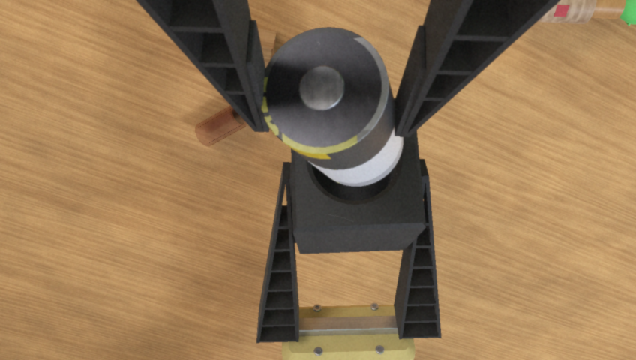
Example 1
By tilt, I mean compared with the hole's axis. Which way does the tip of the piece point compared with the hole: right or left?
Right
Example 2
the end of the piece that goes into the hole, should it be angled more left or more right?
left
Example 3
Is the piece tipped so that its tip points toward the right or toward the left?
Its tip points toward the right.
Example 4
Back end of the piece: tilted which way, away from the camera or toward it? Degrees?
Toward the camera, 10°
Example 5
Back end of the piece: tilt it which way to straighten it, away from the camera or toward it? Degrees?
Away from the camera, 10°
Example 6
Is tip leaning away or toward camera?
away
